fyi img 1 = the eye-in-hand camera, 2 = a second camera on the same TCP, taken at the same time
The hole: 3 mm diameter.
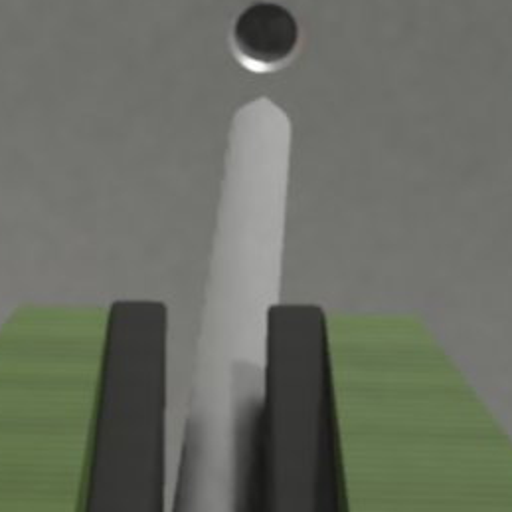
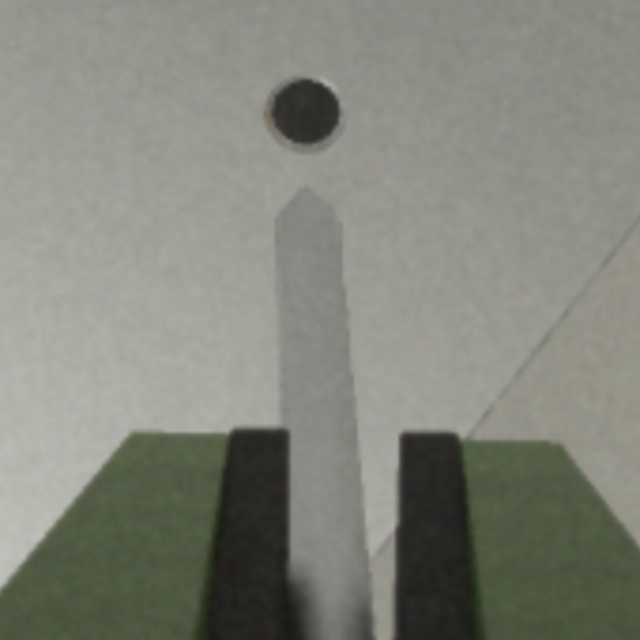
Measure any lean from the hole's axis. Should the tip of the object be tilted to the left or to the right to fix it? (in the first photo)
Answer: The tip should be tilted to the left.
